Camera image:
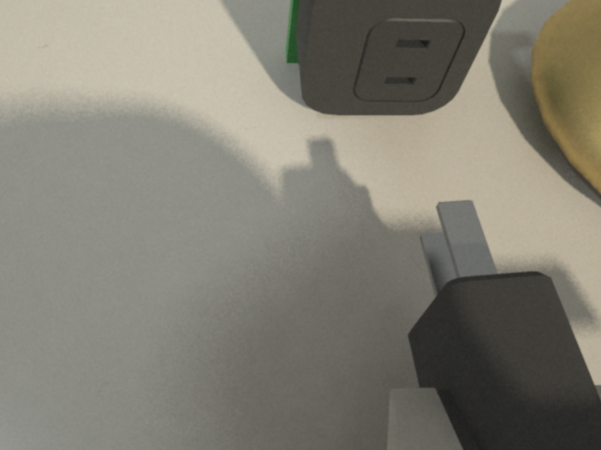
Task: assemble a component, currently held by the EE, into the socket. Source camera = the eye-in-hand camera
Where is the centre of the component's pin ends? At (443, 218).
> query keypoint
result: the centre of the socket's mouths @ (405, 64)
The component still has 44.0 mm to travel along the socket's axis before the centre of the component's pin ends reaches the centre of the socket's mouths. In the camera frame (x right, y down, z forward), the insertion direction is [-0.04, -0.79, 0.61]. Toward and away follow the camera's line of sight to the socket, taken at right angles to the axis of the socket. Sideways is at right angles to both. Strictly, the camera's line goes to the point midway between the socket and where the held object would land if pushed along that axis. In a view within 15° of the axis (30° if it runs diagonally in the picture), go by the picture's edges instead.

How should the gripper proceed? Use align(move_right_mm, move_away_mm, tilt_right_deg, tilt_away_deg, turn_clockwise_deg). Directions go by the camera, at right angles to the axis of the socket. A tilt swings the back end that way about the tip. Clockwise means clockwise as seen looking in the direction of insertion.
align(0.4, 4.1, -2, -2, 3)
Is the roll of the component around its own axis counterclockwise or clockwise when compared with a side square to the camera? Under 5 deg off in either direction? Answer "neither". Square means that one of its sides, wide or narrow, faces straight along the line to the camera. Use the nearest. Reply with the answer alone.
Clockwise
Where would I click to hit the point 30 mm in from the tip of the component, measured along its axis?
(496, 392)
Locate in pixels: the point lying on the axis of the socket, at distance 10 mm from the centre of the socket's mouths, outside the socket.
(413, 94)
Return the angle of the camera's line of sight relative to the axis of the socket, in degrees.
47.8 deg
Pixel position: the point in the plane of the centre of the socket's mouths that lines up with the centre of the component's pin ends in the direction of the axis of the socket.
(401, 53)
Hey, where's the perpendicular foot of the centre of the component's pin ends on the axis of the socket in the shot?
(448, 226)
